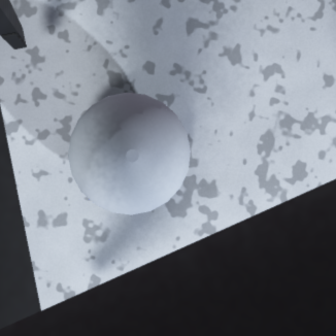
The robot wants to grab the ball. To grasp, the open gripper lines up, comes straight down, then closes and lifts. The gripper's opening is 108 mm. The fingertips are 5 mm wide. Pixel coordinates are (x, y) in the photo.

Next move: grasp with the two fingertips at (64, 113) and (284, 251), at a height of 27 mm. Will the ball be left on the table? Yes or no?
No
